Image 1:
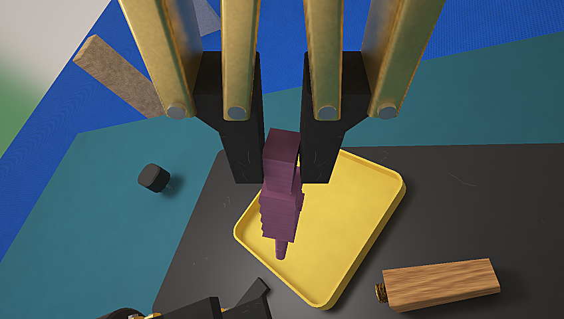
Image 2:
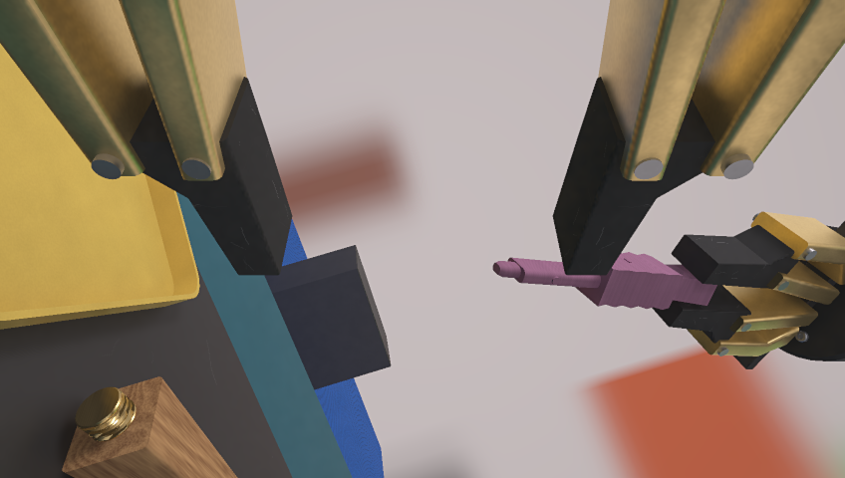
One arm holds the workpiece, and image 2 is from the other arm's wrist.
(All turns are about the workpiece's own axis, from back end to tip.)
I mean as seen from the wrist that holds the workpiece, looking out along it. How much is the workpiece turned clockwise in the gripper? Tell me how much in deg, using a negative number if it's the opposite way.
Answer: 12
